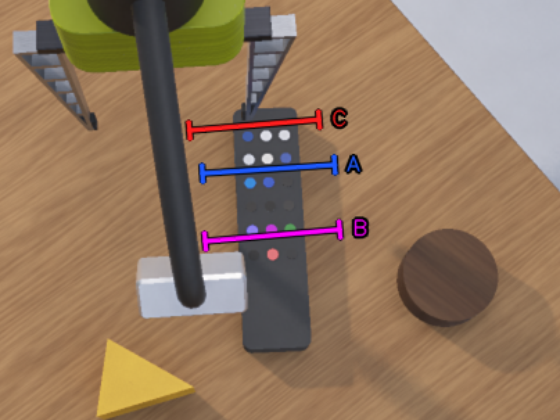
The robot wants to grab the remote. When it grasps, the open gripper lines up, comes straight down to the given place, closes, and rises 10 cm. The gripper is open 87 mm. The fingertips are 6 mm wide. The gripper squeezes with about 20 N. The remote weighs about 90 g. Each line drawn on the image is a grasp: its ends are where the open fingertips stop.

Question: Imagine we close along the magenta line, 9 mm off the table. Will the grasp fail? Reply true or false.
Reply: false
